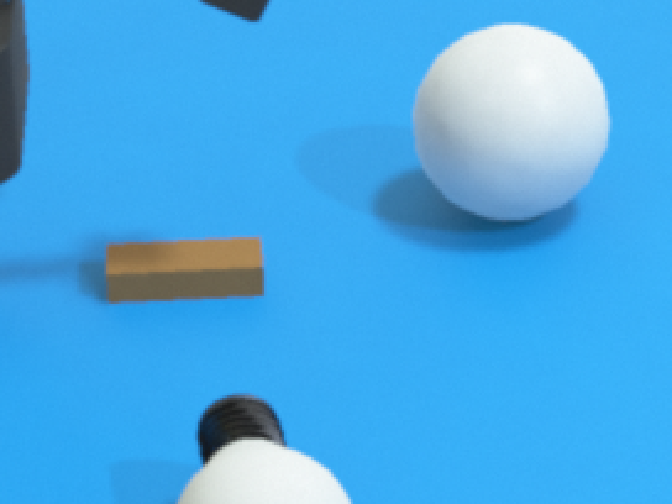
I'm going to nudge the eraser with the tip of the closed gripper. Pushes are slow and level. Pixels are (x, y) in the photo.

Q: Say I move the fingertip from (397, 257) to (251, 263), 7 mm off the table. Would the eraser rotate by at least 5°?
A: No
